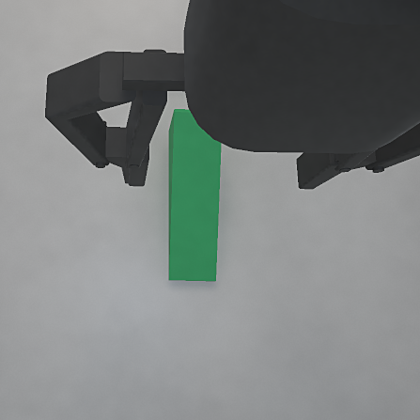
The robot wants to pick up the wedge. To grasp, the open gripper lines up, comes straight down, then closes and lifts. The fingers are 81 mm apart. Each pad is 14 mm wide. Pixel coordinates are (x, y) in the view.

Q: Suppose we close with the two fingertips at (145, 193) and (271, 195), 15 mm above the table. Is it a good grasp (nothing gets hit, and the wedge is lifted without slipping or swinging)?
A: Yes
